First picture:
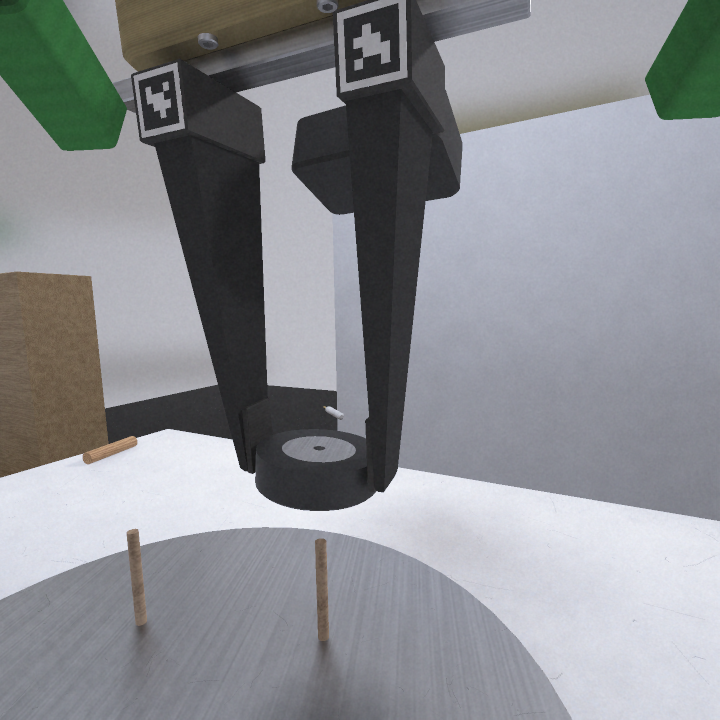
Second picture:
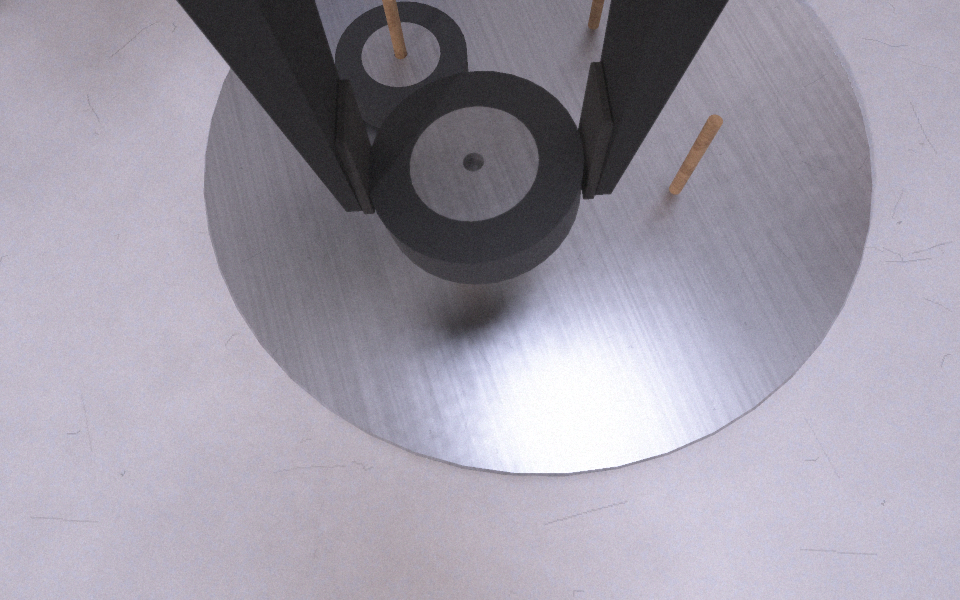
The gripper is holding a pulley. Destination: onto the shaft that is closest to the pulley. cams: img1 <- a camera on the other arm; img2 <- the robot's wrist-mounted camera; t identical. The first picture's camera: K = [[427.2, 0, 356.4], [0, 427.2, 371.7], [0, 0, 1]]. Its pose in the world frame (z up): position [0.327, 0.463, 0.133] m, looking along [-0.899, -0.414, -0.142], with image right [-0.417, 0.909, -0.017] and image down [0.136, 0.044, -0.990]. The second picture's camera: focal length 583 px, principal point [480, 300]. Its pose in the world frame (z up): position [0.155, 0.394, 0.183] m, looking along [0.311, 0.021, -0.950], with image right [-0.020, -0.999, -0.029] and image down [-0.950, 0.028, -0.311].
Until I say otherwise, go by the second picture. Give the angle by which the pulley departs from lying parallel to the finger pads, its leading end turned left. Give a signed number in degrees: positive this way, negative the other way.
-5

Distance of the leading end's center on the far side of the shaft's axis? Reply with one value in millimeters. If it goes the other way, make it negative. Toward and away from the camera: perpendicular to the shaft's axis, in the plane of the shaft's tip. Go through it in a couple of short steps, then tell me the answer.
The second picture: leading end at [480, 192], shaft at [462, 200]
The first picture: leading end at [317, 482], shaft at [320, 541]
Let g be the gap along the axis, d the offset away from the second picture's camera, and s the offset to the right in the second picture
s ≈ 4.1 mm
In the second picture it looks 1.1 mm out along the axis: 0.47 g + 0.88 d - 0.03 s = 1.1
In the first picture it looks 18.1 mm out along the axis: 0.87 g - 0.44 d + 0.22 s = 18.1
Solving: g = 16.1 mm, d = -7.2 mm
=> -7.2

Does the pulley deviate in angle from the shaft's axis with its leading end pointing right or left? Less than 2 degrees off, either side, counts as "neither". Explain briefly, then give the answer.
Leading end at [480, 192]
10 mm back along its center line: [474, 166]
If it were straight, that would be at [479, 166]
The difference has a component of 4.6 px left
At about 5.4 px/mm, that's 4.6 / 5.4 = 0.9 mm
Its rear end leans asin(0.9 / 10) = 5° that way, so its leading end points right
=> Right
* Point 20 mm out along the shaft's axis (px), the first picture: [318, 480]
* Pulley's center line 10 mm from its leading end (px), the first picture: [318, 453]
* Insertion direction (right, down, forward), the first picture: [0.02, 0.99, 0.14]
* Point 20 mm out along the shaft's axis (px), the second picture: [456, 152]
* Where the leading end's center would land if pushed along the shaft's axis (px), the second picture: [482, 226]
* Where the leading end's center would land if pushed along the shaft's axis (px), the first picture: [318, 528]

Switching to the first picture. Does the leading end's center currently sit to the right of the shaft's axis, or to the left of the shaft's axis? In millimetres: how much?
0.4 mm left

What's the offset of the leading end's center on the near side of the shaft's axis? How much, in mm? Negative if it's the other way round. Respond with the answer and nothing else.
-8.3

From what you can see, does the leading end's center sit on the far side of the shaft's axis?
Yes
